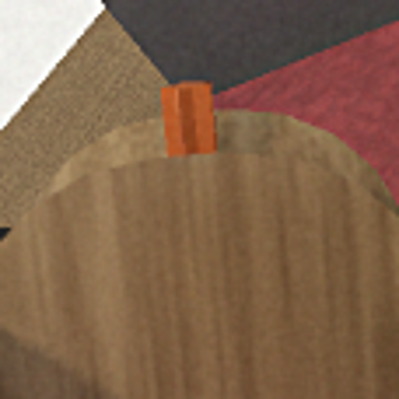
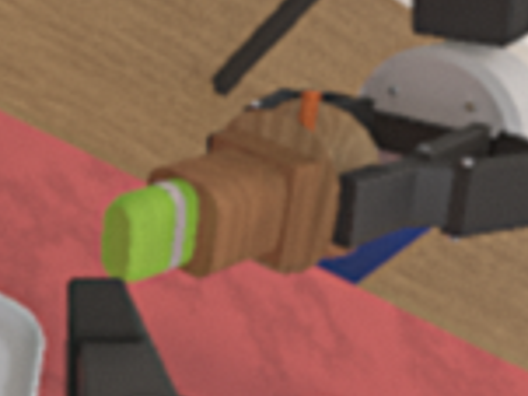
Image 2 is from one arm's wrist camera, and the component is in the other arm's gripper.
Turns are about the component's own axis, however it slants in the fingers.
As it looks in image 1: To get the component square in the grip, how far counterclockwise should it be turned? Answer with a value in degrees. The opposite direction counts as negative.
-5

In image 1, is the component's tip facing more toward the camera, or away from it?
away

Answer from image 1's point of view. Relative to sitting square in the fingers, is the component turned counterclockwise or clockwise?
counterclockwise
